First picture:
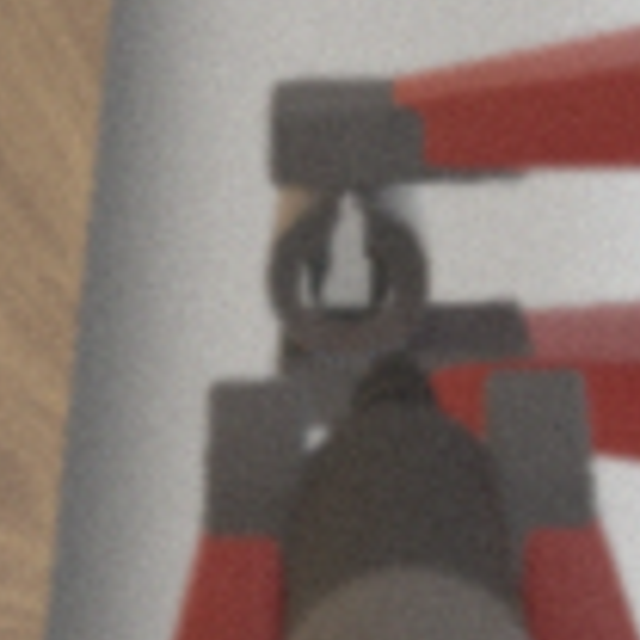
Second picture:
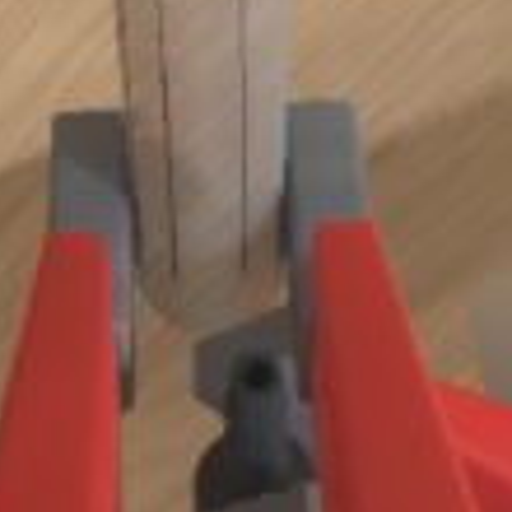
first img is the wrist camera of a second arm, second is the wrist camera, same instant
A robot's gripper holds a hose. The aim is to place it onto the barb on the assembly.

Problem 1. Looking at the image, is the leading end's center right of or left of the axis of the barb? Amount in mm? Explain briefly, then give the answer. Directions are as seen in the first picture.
Leading end at (348, 280), barb at (394, 382)
Gap along the axis ≈ 10.4 mm
Pushed straight on, it lands at (347, 331)
Its miss has a component of 46.1 px left
Scale that way ≈ 16.37 px/mm
Offset = 46.1 / 16.37 = 2.8 mm
So: Left, 2.8 mm
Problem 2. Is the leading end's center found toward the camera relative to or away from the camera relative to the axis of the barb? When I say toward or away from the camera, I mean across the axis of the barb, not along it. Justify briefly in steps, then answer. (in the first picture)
The first picture: leading end at (348, 280), barb at (394, 382)
The second picture: leading end at (210, 268), barb at (256, 374)
Let g be the gap along the axis, d the offset away from the first picture's camera, and s the offset to the right in the first picture
s ≈ -2.8 mm
In the first picture it looks 6.6 mm out along the axis: 0.33 g - 0.94 d - 0.03 s = 6.6
In the second picture it looks 7.3 mm out along the axis: 0.48 g + 0.07 d - 0.87 s = 7.3
Solving: g = 10.6 mm, d = -3.2 mm
So: Toward
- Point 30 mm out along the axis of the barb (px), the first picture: (388, 245)
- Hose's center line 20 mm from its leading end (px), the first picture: (350, 202)
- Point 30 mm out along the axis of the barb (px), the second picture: (255, 137)
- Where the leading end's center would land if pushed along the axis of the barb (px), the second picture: (212, 343)
